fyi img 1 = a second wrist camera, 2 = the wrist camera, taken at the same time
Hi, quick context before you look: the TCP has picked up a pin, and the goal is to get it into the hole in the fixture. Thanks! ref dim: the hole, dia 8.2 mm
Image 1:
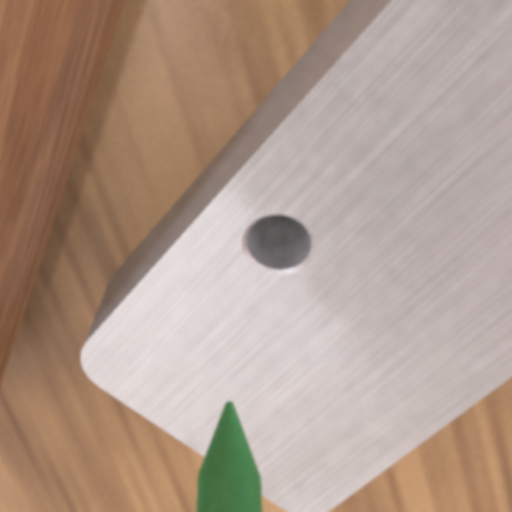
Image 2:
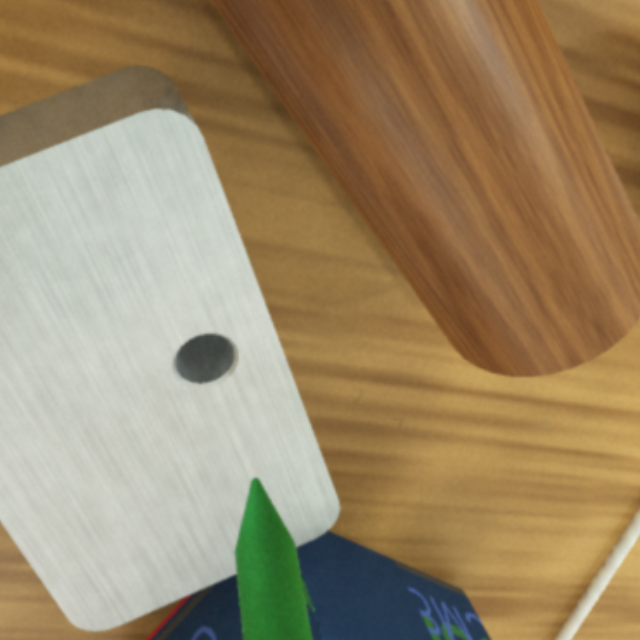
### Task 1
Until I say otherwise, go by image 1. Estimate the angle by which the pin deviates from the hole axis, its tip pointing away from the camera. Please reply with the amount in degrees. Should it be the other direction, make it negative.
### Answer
-6
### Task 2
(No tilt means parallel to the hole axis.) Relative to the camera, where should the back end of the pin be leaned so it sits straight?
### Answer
Toward the camera
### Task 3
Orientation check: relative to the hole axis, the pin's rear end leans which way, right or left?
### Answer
right
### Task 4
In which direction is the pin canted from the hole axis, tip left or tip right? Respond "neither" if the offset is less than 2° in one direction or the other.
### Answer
left
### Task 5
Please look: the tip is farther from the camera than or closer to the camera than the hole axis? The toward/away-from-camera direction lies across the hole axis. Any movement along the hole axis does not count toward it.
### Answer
farther
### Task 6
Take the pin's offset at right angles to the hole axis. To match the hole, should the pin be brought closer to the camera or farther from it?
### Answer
Closer
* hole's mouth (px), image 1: (278, 244)
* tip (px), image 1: (229, 404)
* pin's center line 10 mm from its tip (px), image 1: (229, 490)
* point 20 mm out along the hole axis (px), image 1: (267, 347)
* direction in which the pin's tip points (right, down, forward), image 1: [0.10, -0.55, 0.83]
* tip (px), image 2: (255, 480)
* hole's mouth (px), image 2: (205, 361)
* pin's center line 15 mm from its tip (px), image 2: (273, 607)
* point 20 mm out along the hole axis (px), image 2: (241, 467)
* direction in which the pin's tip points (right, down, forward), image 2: [-0.11, -0.46, 0.88]
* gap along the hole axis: 26 mm
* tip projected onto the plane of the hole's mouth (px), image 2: (204, 335)
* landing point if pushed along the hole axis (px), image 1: (251, 259)
